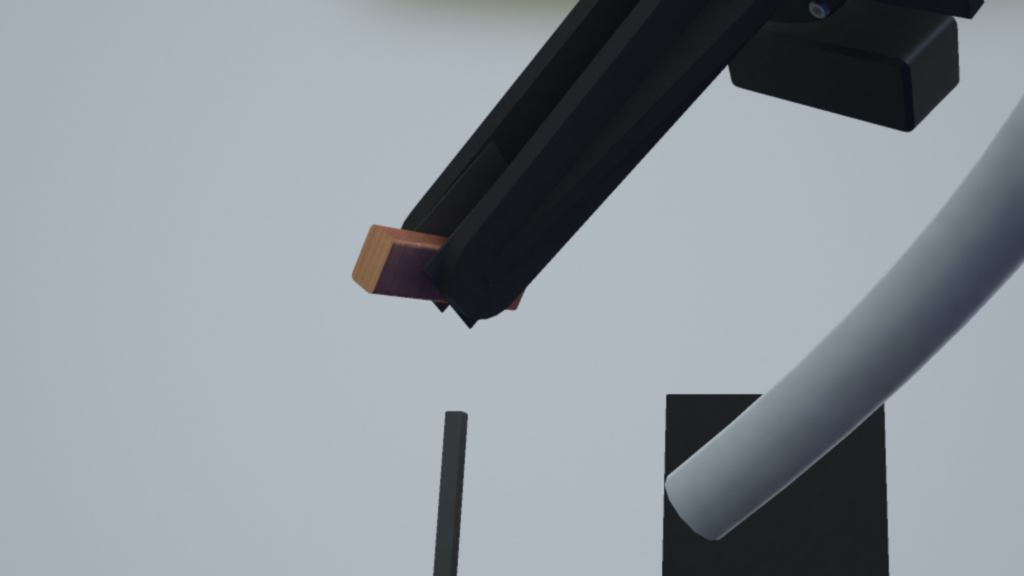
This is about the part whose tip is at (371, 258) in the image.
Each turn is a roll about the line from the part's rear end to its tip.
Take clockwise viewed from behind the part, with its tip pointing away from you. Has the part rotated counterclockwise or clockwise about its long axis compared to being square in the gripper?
counterclockwise

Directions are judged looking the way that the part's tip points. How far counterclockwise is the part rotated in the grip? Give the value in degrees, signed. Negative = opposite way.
7

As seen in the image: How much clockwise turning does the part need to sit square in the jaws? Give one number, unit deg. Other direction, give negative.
-7

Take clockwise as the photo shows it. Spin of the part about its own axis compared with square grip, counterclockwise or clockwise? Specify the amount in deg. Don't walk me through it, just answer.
7 degrees clockwise
